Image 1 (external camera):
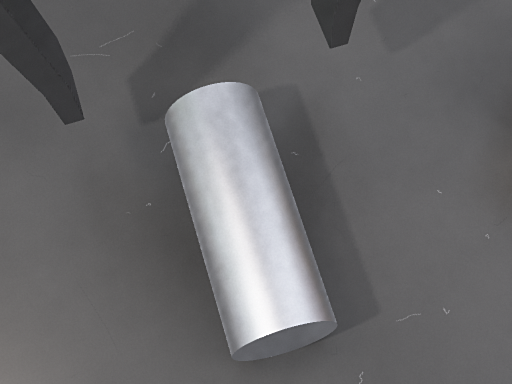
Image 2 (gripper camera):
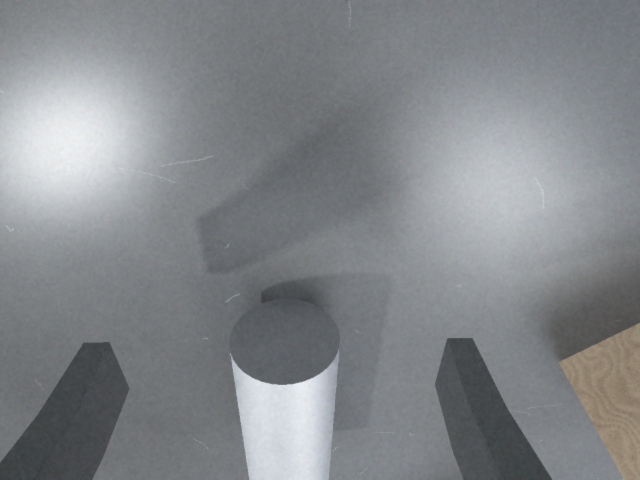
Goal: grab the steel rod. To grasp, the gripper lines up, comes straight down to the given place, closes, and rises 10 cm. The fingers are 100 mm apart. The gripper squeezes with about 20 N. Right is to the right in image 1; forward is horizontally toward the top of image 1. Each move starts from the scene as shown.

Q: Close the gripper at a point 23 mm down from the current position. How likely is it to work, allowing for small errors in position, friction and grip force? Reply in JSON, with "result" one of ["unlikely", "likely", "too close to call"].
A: {"result": "unlikely"}

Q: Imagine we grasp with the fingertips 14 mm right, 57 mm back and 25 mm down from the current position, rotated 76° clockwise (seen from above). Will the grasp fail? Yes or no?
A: Yes

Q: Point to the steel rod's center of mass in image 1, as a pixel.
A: (246, 218)
